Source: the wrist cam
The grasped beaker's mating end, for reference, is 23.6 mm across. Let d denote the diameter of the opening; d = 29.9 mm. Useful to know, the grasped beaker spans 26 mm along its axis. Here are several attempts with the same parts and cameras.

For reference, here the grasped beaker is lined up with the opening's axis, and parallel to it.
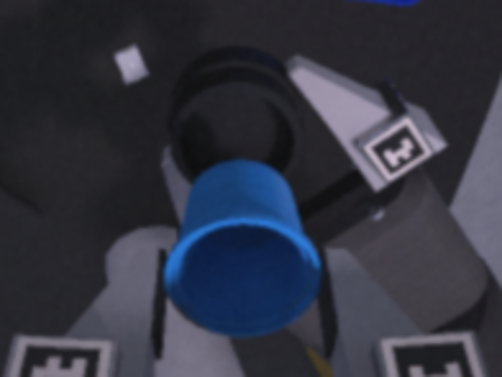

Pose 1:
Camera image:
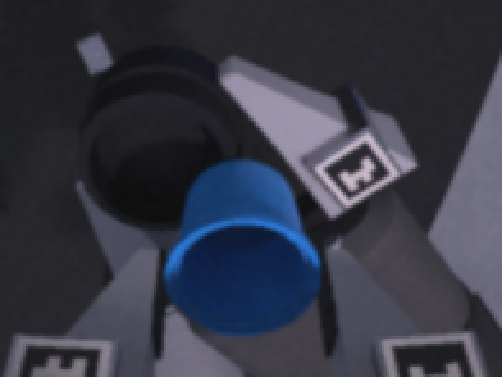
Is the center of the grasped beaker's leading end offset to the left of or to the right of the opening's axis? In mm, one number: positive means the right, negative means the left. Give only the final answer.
18.8
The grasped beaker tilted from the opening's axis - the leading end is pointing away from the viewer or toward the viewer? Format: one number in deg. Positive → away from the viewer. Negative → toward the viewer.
1.4
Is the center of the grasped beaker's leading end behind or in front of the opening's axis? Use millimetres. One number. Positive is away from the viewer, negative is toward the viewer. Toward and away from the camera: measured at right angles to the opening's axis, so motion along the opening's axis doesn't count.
7.7
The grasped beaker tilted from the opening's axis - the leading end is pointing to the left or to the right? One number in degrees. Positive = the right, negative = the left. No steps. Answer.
0.2
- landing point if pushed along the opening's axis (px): (239, 202)

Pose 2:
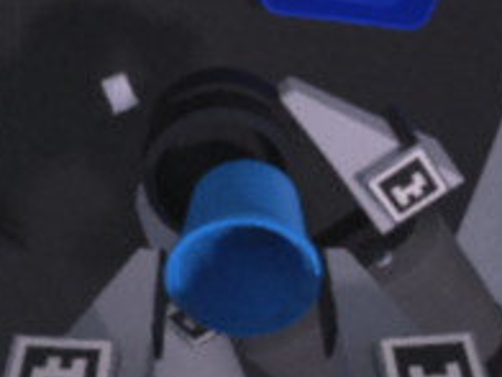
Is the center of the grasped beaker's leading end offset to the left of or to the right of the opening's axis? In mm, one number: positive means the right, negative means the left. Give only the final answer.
5.2
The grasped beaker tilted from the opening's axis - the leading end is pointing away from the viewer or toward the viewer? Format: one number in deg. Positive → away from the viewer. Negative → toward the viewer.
-3.0
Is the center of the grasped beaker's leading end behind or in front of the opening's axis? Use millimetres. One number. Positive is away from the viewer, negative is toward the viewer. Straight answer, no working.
4.3
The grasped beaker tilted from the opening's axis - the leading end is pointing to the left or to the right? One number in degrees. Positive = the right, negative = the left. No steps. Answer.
2.8
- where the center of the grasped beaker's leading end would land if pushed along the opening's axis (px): (244, 198)

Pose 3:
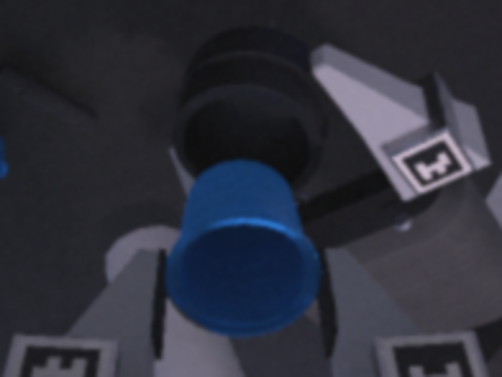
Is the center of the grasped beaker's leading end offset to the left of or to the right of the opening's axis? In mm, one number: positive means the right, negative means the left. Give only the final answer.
1.2
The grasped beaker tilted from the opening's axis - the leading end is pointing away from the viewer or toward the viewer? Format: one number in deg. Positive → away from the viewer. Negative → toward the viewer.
13.0
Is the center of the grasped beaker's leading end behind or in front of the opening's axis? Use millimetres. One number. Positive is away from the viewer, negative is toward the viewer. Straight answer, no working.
5.0
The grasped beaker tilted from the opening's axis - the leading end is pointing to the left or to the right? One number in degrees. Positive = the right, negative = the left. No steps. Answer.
-7.3
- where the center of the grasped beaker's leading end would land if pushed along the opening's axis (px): (247, 165)

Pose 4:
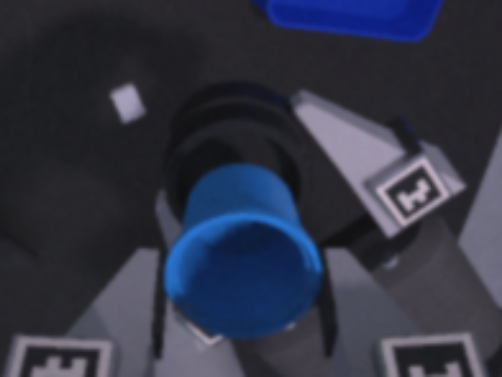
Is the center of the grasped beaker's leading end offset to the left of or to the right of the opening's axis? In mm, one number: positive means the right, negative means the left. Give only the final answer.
0.2
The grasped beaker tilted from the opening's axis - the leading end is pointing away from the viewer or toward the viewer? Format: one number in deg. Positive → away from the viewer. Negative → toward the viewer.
0.0
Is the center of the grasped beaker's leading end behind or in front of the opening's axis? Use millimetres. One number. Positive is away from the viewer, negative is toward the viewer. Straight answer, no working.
-0.2
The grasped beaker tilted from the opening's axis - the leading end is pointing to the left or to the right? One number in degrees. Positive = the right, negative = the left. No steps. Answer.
0.2
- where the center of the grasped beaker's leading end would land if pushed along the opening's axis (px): (239, 188)

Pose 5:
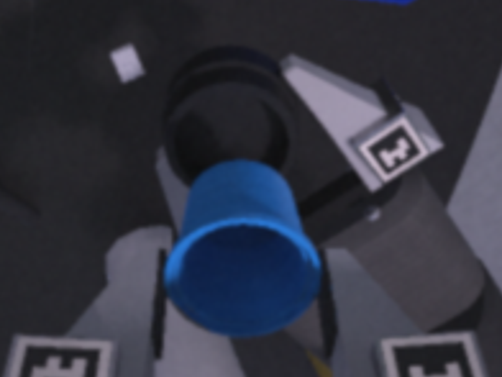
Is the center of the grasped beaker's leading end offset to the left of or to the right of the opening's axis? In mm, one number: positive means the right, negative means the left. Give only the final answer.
1.4
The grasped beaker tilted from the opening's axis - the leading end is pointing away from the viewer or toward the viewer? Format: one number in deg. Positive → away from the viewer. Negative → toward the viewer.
0.2
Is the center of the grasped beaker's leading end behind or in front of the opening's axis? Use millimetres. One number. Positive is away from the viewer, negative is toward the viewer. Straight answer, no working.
0.4
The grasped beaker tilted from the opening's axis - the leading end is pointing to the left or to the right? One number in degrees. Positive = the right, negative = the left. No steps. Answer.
0.2
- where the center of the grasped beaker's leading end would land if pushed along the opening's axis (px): (237, 147)

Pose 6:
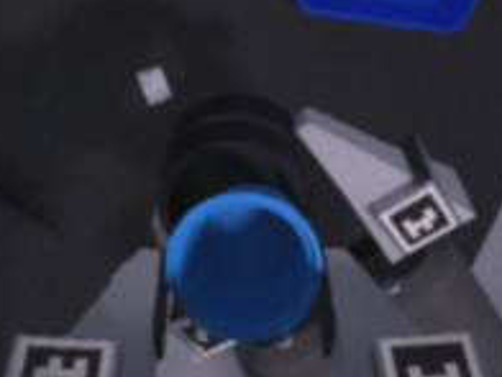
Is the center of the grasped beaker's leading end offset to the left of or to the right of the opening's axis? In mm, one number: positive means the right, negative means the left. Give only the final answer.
4.6
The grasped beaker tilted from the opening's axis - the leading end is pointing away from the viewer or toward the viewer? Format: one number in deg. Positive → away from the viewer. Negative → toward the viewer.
20.8
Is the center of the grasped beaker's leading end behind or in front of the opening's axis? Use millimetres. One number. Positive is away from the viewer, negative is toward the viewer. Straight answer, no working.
3.3
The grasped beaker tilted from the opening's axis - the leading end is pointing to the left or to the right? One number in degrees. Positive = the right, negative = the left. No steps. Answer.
2.8
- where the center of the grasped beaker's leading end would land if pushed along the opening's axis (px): (251, 224)

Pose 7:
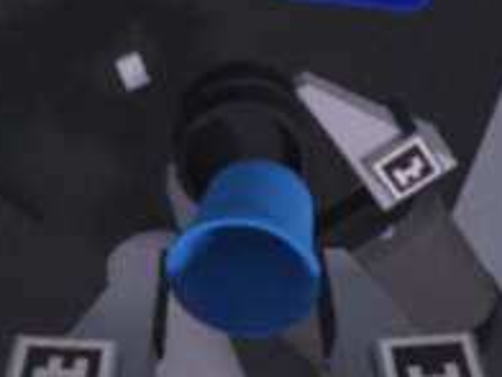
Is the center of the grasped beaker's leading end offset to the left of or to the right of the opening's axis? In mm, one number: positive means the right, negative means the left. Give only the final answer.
2.8
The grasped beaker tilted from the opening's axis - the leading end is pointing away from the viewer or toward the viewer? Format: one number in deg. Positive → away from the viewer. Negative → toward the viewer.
-0.2
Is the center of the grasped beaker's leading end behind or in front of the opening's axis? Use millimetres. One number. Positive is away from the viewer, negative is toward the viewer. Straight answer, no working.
-2.5
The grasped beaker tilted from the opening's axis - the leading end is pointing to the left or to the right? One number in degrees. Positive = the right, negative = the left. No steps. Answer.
10.0
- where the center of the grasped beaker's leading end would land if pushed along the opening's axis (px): (254, 156)
